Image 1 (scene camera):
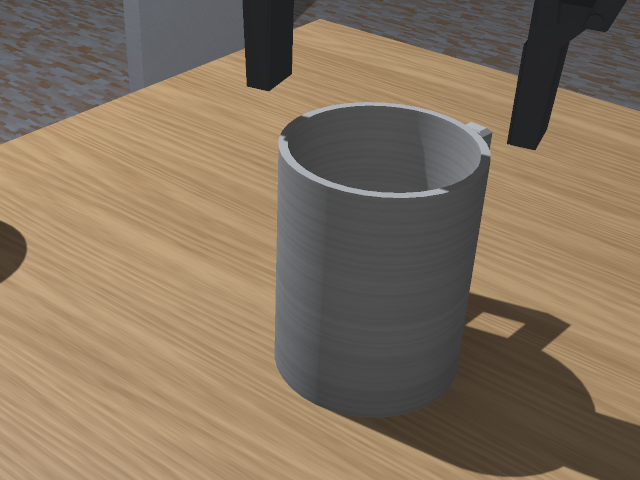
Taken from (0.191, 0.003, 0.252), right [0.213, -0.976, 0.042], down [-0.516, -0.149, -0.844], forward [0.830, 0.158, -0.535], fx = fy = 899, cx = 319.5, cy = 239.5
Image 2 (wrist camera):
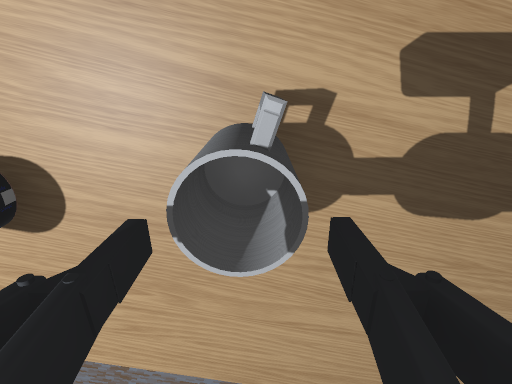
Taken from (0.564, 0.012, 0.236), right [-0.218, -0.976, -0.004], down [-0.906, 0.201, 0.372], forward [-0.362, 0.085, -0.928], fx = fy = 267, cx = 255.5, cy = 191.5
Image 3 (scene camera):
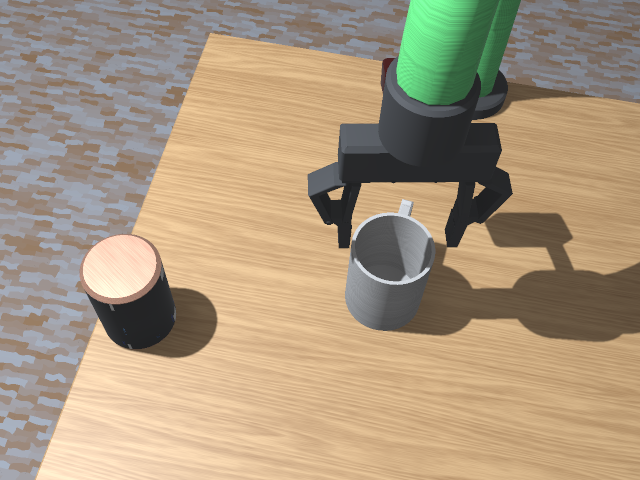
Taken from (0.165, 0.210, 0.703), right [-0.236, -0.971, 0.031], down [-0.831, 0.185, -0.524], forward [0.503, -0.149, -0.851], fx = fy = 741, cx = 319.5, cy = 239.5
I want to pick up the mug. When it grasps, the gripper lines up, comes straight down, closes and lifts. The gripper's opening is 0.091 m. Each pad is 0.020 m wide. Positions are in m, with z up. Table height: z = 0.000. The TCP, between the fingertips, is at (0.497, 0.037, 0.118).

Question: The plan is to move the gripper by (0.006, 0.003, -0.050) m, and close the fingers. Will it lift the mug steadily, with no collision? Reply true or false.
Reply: true
